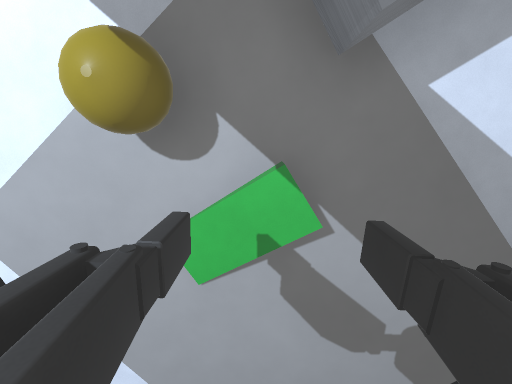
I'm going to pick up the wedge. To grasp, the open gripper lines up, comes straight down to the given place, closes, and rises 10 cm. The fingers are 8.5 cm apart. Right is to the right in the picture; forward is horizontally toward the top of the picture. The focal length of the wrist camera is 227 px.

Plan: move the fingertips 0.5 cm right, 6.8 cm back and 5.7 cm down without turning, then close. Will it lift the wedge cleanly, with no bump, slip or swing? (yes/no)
no

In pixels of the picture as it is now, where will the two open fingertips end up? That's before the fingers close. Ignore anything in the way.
(223, 281) and (328, 287)
